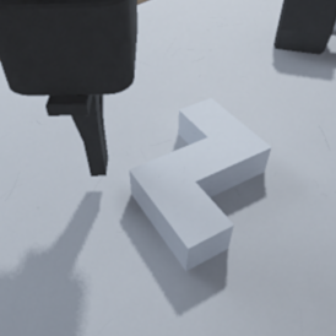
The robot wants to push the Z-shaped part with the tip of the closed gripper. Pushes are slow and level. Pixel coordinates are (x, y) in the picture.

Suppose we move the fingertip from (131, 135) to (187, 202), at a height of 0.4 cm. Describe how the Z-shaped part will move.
It slides, and turns counterclockwise by about 35° (seen from above).
